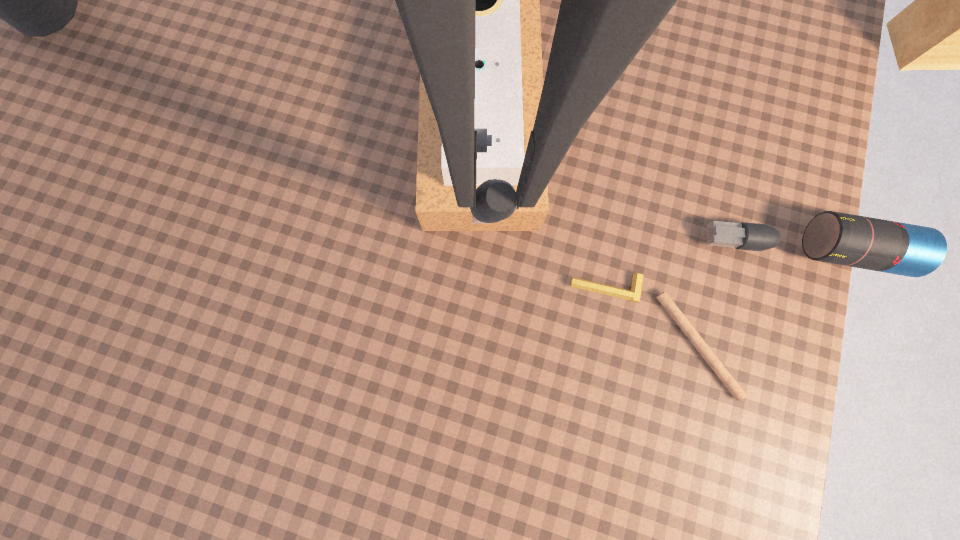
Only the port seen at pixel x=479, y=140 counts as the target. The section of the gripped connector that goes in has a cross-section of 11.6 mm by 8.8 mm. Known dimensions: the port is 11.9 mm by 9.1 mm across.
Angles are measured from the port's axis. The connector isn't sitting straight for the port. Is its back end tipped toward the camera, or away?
Toward

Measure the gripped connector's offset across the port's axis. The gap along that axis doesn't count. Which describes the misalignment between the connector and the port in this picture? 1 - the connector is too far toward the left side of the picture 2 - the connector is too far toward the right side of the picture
2

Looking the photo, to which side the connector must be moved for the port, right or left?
Left

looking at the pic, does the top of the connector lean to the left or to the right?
right

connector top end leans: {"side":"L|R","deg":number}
{"side":"R","deg":11}

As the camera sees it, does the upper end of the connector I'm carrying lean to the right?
Yes

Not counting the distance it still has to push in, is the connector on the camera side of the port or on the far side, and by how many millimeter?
On the camera side, 36.7 mm.
